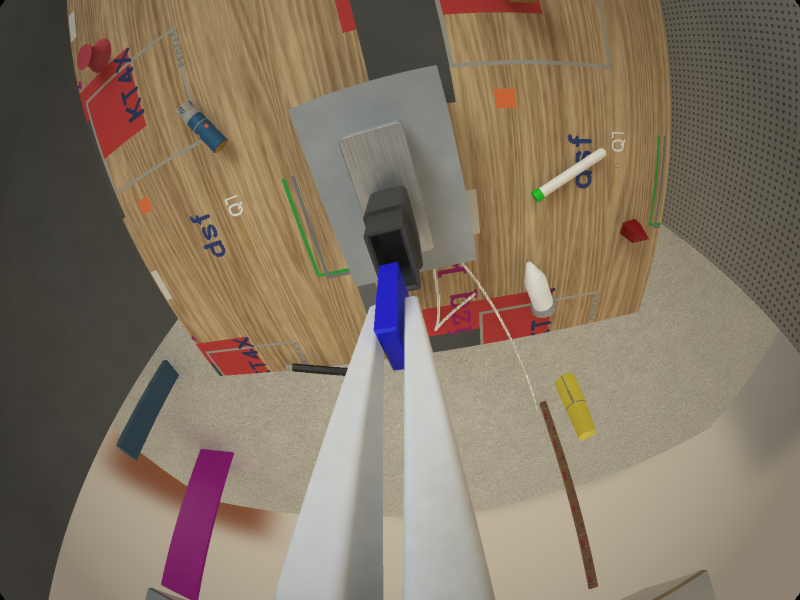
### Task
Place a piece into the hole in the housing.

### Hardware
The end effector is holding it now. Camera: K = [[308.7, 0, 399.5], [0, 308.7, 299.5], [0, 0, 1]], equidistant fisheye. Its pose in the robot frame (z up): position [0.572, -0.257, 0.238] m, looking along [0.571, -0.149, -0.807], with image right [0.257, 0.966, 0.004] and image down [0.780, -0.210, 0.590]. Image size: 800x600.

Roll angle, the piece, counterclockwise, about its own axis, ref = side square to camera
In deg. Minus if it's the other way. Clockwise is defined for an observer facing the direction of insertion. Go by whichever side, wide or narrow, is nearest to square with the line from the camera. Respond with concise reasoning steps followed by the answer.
Across its tip, its midline runs from (389, 285) to (402, 282)
Square to the camera, that would run from (388, 283) to (402, 284)
So it's rolled about 16° counterclockwise
Answer: +16
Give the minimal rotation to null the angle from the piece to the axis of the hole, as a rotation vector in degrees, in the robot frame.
[-2, -6, 0]
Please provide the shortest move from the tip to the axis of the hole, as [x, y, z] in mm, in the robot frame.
[-4.1, 0.1, 0.0]
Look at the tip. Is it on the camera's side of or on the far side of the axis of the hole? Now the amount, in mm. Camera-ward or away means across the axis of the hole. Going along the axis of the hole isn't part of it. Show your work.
Tip at (395, 283), hole at (393, 263)
Gap along the axis ≈ 8.9 mm
Pushed straight in, it lands at (396, 271)
Its miss has a component of 8.6 px away from the camera
Scale that way ≈ 2.16 px/mm
Offset = 8.6 / 2.16 = 4.0 mm
Answer: Far side, 4.0 mm
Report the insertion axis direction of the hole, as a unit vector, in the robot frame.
[0.00, 0.00, -1.00]
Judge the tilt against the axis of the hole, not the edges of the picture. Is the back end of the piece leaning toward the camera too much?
No
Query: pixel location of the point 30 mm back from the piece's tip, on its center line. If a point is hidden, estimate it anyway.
(395, 345)
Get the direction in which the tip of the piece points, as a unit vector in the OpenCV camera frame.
[0.00, -0.67, 0.74]
